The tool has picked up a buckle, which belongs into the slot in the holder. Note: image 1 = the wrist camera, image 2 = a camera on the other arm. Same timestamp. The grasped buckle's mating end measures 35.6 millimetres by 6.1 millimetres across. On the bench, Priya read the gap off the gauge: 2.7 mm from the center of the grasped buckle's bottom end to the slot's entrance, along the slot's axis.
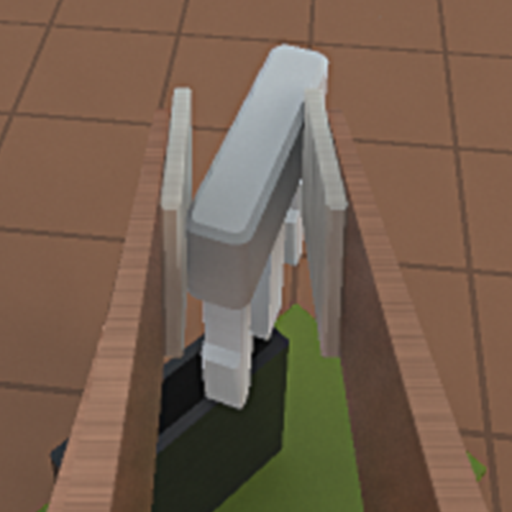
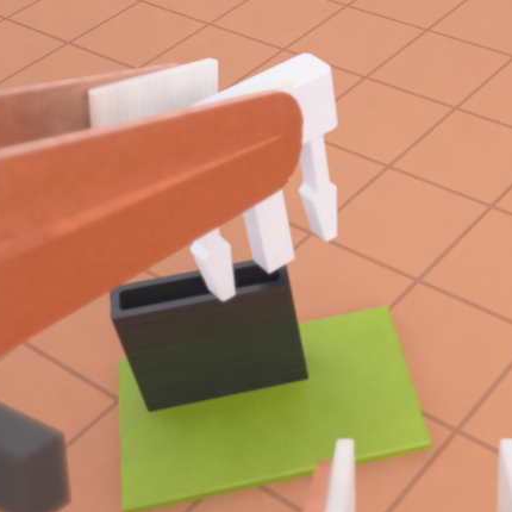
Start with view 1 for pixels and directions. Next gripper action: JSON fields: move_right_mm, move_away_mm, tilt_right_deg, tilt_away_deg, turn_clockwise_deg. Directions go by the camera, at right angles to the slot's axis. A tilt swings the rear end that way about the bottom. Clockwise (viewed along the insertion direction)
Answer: {"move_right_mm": -13.1, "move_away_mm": -11.9, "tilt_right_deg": 0, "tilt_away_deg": 0, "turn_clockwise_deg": 28}
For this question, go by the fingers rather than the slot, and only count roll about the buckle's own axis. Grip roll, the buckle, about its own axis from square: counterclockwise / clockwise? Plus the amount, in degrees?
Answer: Clockwise, 20°
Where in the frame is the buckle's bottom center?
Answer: (256,318)
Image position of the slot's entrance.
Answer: (175,395)
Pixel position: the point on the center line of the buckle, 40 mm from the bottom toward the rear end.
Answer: (262,143)
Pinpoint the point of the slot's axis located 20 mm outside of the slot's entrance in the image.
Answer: (171,316)
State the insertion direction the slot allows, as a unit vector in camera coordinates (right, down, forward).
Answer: [0.00, 0.81, 0.59]
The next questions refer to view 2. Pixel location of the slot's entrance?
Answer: (199,285)
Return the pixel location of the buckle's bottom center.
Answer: (274,260)
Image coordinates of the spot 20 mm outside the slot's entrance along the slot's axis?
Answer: (179,216)
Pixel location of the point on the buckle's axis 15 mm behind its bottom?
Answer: (263,208)
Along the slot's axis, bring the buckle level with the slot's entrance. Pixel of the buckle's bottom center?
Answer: (276,269)
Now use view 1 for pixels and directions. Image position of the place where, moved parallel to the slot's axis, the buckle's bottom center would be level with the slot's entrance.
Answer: (256,328)
